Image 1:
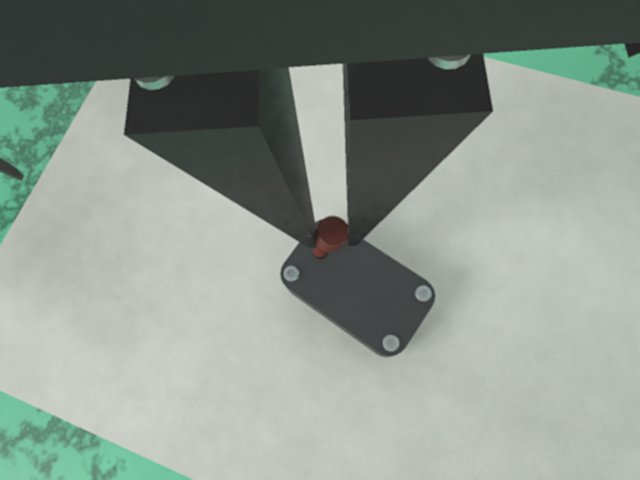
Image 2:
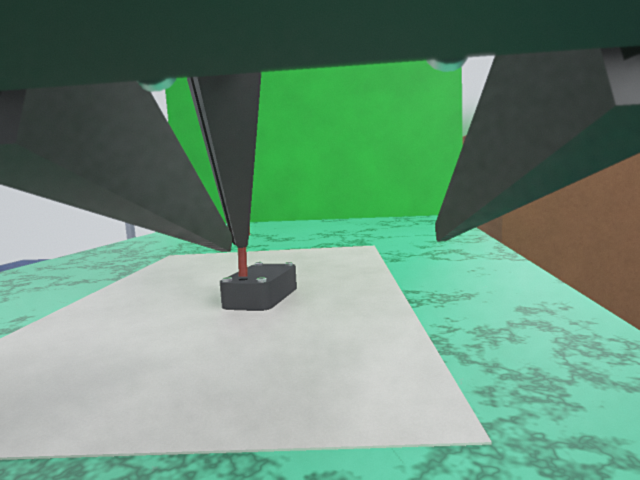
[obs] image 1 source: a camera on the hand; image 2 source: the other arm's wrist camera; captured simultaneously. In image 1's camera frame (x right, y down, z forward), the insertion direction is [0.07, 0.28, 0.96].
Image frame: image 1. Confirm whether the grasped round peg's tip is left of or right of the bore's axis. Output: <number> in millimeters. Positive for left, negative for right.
0.1

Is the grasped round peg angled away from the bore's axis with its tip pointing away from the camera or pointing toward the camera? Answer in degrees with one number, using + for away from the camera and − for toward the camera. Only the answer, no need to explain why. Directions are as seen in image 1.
7
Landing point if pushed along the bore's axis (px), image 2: (243, 279)
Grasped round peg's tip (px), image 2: (243, 276)
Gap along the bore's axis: 1.9 mm
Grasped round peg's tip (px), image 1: (320, 250)

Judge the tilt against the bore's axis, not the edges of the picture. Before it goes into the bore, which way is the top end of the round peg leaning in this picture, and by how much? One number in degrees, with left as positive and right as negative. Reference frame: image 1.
-10°

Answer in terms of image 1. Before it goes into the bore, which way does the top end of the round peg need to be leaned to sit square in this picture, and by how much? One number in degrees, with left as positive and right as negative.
10°
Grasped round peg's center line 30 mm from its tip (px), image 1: (331, 233)
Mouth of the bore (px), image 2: (243, 279)
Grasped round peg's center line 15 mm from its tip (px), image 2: (242, 252)
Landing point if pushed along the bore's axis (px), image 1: (320, 252)
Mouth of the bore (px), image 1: (320, 252)
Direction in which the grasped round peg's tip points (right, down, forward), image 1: [-0.13, 0.21, 0.97]
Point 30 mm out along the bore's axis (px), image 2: (239, 231)
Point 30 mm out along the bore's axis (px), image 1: (314, 229)
